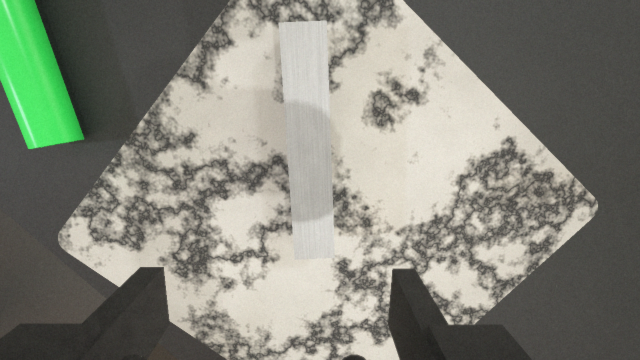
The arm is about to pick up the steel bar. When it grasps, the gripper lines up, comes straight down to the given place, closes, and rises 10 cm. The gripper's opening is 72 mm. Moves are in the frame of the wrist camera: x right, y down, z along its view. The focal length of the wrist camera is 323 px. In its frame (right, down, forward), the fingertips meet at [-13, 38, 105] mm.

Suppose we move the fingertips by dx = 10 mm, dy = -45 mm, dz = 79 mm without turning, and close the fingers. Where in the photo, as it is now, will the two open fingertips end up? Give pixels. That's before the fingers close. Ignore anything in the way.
[251, 166] and [378, 168]

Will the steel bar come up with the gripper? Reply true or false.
true
